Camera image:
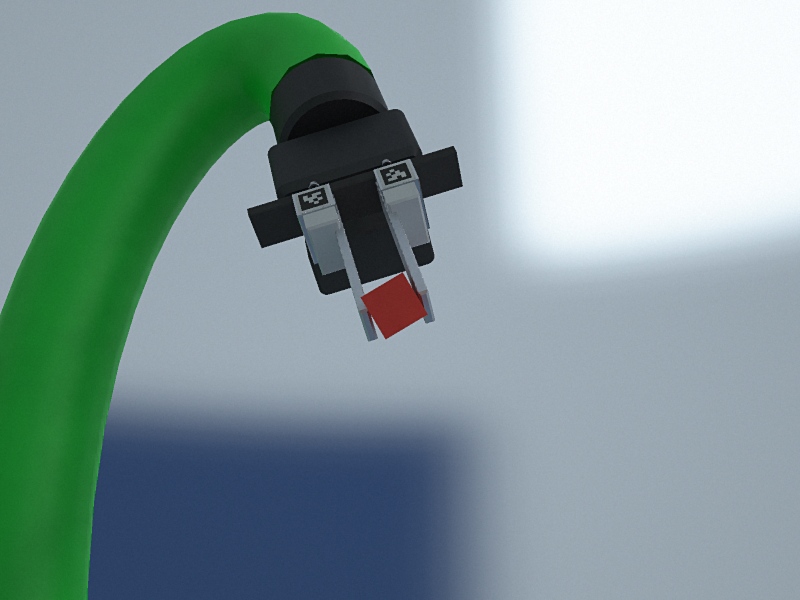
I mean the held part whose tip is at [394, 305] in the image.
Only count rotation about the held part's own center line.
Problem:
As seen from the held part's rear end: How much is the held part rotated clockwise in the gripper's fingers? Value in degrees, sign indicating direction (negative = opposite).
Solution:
13
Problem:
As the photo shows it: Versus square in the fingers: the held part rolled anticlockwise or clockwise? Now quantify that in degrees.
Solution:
Anticlockwise, 13°
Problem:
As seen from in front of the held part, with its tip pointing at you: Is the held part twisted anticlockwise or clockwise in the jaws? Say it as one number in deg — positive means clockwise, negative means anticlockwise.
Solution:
-13
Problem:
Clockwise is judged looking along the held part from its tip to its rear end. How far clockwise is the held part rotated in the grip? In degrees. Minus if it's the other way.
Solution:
-13
